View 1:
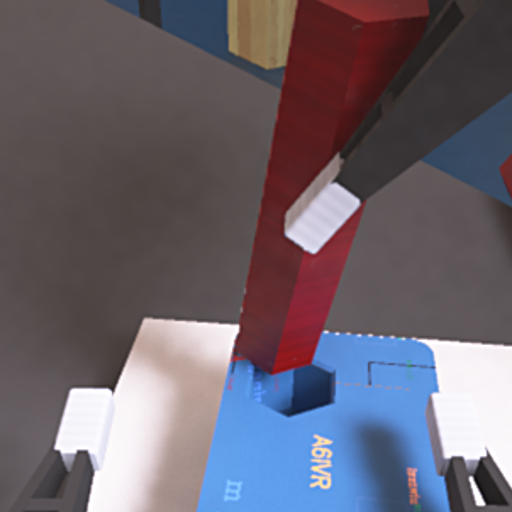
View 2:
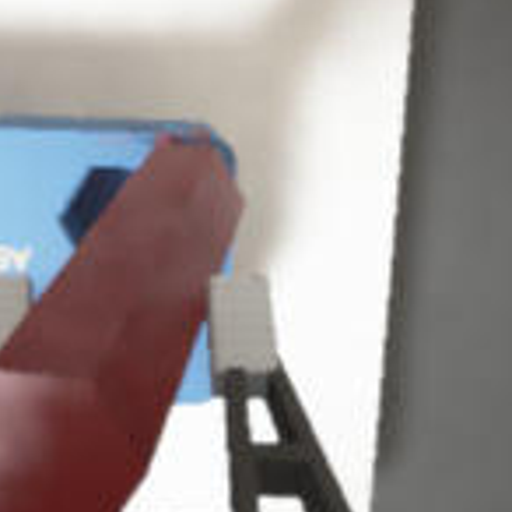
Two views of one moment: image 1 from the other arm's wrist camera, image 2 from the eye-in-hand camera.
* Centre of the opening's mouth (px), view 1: (291, 382)
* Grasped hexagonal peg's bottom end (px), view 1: (275, 340)
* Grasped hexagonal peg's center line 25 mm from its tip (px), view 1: (291, 275)
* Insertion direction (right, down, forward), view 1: [-0.01, 0.78, 0.63]
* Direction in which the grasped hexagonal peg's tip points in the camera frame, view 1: [-0.13, 0.60, 0.79]
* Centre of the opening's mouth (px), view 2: (121, 219)
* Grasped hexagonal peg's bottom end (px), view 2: (184, 198)
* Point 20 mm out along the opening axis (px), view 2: (121, 242)
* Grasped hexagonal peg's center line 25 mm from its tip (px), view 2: (159, 243)
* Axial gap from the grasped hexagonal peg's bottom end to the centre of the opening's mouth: 3.8 mm
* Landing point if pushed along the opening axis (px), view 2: (183, 194)
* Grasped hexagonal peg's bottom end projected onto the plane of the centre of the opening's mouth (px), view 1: (274, 351)
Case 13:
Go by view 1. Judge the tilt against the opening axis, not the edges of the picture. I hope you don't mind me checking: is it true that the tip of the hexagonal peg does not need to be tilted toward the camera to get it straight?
No
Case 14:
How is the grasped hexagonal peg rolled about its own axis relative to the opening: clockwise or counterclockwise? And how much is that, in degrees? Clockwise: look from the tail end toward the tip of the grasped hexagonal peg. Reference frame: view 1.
2° counterclockwise
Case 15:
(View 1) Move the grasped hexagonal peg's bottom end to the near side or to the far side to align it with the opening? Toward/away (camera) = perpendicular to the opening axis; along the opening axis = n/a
Near side
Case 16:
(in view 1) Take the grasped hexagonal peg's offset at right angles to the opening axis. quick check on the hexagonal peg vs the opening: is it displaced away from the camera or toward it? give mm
away from the camera, 11.9 mm
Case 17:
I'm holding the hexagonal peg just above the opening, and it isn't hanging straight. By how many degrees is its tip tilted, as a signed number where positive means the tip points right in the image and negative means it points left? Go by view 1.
-8°
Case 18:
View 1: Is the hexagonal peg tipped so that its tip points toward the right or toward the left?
Its tip points toward the left.
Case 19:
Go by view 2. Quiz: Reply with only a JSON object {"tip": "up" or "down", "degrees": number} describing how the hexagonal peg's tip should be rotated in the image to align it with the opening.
{"tip": "down", "degrees": 8}
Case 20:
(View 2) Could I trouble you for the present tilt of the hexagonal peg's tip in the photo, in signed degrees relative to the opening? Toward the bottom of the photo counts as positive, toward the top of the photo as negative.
-8°
